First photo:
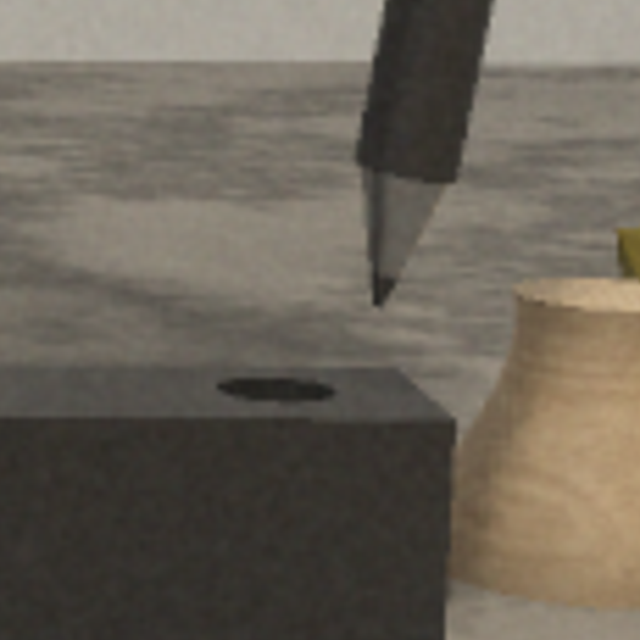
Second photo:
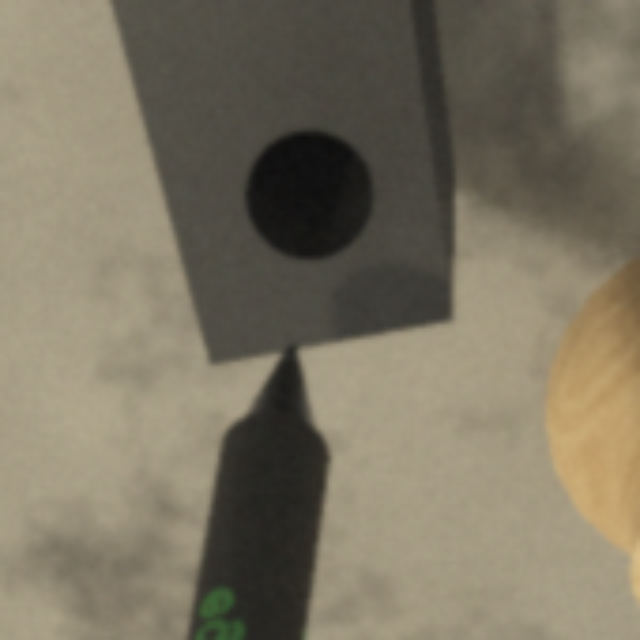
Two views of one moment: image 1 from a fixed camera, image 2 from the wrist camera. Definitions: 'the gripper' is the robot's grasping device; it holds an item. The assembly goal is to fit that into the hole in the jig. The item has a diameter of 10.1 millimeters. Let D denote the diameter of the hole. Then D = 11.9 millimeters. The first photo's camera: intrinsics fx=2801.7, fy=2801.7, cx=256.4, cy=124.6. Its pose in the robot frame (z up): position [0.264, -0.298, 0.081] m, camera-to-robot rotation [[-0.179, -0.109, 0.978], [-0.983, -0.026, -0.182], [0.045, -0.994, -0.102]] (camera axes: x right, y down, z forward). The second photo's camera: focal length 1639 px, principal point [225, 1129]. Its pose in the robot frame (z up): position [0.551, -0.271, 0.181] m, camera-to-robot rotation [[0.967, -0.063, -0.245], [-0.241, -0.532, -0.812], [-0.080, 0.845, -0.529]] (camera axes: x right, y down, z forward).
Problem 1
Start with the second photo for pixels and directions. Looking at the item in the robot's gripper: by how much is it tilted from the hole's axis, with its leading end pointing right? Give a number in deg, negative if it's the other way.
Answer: 2
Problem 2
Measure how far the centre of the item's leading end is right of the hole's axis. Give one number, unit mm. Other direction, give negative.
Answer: -0.2
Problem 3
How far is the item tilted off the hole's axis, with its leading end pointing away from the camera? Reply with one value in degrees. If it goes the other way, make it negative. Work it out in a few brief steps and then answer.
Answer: If it were straight, the item would be seen about 32° from end-on
It's seen about 41° from end-on
Its rear end leans 41 - 32 = 9° away from the camera, so its leading end points towards the camera
So: -9
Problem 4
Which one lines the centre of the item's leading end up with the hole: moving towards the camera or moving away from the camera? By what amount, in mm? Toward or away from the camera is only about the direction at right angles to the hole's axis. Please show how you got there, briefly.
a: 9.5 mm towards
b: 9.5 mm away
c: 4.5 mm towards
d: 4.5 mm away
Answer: The second photo: leading end at [292, 348], hole at [309, 197]
The first photo: leading end at [378, 306], hole at [277, 389]
Let g be the gap along the axis, d the offset away from the second photo's camera, and s the offset to the right in the second photo
s ≈ -0.2 mm
In the second photo it looks 12.5 mm out along the axis: 0.47 g + 0.88 d = 12.5
In the first photo it looks 8.4 mm out along the axis: 0.98 g - 0.02 d + 0.19 s = 8.4
Solving: g = 8.8 mm, d = 9.5 mm
So: a
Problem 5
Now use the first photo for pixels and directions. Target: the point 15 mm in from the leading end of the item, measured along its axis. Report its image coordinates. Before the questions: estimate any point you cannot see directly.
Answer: [408, 155]
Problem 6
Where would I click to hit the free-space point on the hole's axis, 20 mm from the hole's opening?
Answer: [286, 185]
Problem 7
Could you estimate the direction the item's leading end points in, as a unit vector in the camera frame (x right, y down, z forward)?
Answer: [-0.19, 0.97, 0.16]
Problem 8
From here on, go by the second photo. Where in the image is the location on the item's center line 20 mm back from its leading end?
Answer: [266, 509]
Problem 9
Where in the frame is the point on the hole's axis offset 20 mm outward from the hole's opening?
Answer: [297, 323]
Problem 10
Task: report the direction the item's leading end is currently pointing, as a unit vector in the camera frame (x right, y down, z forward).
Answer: [0.13, -0.91, 0.40]
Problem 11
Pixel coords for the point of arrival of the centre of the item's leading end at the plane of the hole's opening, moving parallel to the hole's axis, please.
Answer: [297, 294]
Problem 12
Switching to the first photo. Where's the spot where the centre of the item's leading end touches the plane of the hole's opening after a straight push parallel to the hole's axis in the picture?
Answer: [373, 396]
